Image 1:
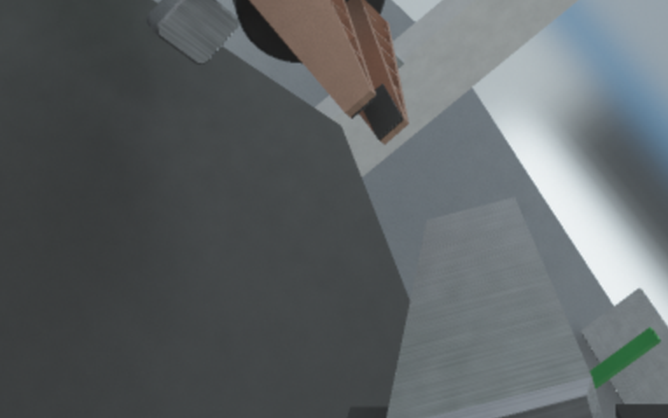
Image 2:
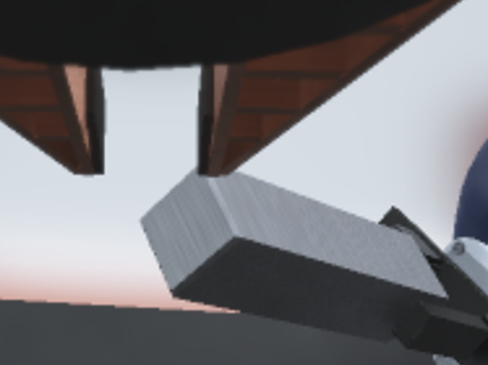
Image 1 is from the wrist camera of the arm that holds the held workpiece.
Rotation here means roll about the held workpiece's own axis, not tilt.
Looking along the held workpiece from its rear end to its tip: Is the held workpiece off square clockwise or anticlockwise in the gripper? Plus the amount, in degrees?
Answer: 13° anticlockwise

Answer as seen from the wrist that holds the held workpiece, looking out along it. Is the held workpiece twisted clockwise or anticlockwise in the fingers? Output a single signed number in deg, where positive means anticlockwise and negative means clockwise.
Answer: 13

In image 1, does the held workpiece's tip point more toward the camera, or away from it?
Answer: away
